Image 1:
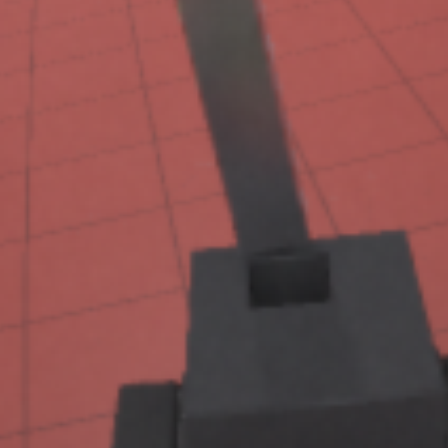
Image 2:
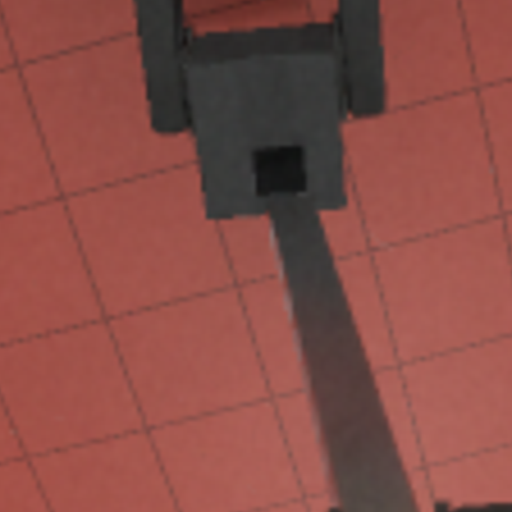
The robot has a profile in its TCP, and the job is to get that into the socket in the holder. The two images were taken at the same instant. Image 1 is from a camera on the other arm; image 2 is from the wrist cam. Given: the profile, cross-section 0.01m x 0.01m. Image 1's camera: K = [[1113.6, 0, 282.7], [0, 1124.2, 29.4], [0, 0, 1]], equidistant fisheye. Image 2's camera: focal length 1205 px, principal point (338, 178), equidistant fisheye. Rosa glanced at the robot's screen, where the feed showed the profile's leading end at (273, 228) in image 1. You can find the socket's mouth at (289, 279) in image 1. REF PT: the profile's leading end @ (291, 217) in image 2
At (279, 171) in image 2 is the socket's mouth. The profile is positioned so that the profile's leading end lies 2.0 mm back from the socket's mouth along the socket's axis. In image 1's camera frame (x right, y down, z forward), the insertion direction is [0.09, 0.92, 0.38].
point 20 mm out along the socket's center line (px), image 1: (276, 148)
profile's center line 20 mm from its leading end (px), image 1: (244, 104)
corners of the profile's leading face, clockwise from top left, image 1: (238, 214), (306, 202), (311, 242), (239, 255)
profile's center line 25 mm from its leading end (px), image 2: (304, 264)
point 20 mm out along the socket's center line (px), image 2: (278, 209)
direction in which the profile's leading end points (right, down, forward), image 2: [-0.14, -0.33, 0.93]
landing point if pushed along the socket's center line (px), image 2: (291, 213)
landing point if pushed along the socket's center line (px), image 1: (275, 240)
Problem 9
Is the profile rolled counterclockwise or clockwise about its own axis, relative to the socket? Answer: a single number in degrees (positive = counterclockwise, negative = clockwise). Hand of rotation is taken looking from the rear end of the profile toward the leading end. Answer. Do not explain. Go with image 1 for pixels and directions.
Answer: 0.0
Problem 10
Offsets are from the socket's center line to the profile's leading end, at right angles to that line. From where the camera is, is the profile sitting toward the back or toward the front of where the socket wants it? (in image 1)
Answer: back
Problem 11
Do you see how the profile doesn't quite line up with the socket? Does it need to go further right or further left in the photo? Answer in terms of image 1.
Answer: It needs to go further right.
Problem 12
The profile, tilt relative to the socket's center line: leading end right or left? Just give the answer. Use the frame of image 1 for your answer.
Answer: right
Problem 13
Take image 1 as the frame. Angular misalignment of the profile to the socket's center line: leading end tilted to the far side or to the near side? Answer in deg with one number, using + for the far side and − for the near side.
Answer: 1.4
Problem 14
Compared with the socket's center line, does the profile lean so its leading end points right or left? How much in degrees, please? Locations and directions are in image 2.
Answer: 5.8° left
